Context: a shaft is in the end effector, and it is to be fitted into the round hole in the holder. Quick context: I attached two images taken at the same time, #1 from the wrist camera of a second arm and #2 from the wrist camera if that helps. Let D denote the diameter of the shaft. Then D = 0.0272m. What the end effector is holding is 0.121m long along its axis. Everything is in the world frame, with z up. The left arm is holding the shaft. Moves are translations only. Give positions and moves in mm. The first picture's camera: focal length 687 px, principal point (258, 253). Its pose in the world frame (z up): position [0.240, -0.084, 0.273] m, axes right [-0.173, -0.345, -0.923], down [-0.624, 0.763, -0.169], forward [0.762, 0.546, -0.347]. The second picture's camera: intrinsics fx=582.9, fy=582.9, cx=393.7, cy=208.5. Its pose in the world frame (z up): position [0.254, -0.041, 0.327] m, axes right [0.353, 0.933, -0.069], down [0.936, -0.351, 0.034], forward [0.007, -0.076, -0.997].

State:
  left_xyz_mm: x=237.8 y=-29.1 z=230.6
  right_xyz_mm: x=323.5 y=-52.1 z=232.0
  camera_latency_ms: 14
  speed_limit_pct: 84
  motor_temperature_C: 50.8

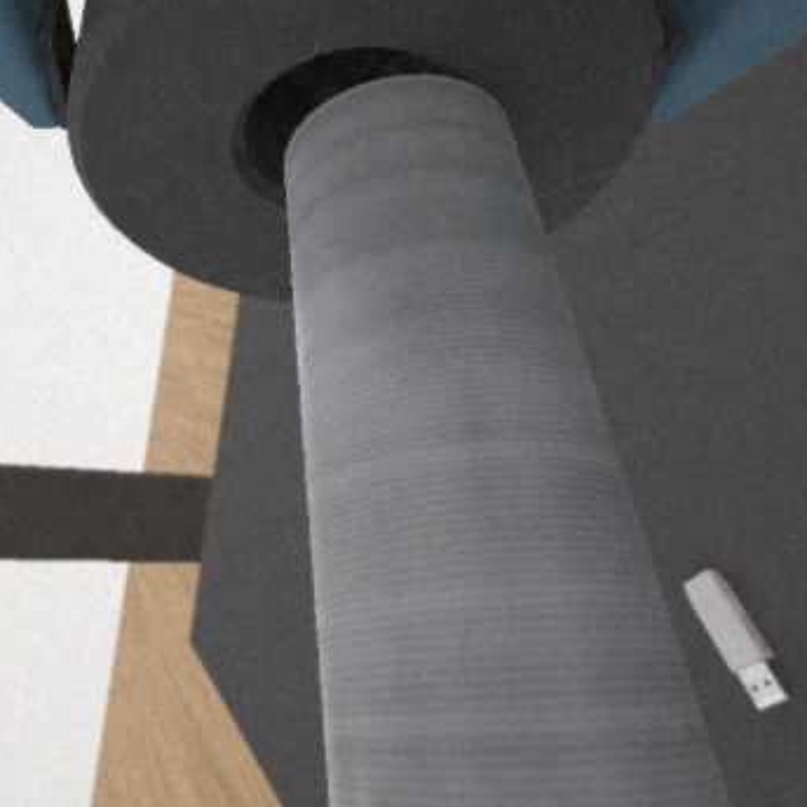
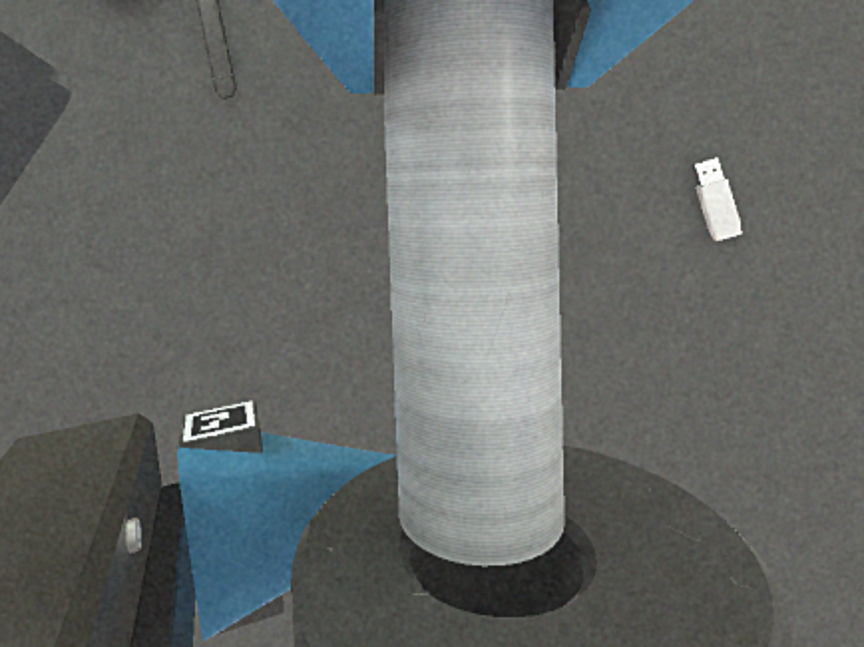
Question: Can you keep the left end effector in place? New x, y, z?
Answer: x=237.8 y=-29.1 z=230.6
